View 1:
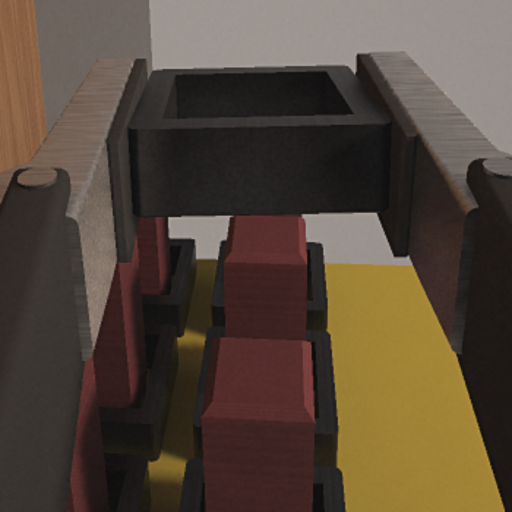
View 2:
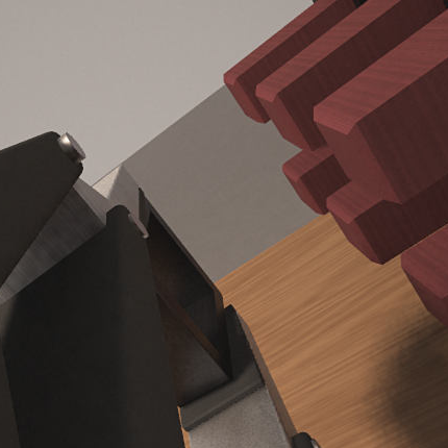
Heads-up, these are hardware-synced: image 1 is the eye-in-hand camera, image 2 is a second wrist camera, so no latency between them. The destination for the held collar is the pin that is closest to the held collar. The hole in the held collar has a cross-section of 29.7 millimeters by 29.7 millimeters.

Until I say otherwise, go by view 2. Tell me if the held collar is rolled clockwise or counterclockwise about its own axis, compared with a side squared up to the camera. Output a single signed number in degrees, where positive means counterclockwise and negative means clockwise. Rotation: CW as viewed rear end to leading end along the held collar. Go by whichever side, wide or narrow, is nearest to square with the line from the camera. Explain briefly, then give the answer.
Across its leading end, its midline runs from [133, 215] to [228, 333]
Square to the camera, that would run from [140, 209] to [226, 346]
So it's rolled about 23° clockwise
Answer: -23

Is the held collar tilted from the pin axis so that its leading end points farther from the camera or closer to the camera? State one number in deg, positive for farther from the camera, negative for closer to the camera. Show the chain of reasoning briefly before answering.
If it were straight, the held collar would be seen about 100° from end-on
It's seen about 106° from end-on
Its rear end leans 106 - 100 = 6° farther from the camera, so its leading end points closer to the camera
Answer: -6

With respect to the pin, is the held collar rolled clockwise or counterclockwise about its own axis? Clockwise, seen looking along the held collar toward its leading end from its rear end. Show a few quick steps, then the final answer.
Across its leading end, its midline runs from [133, 215] to [228, 333]
Matched to the pin, that would run from [132, 218] to [227, 329]
So it's rolled about 5° counterclockwise
Answer: Counterclockwise

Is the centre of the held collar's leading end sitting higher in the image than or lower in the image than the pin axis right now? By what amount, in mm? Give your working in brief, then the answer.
Leading end at [182, 276], pin at [347, 158]
Gap along the axis ≈ 46.5 mm
Pushed straight on, it lands at [350, 161]
Its miss has a component of 3.7 px down in the image
Scale that way ≈ 4.44 px/mm
Offset = 3.7 / 4.44 = 0.8 mm
Answer: Lower, 0.8 mm
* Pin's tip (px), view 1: [259, 369]
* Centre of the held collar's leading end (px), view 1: [255, 168]
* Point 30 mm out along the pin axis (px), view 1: [258, 244]
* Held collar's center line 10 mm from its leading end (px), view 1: [254, 115]
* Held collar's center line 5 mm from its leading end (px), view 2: [166, 287]
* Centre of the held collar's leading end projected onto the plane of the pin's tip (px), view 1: [256, 372]
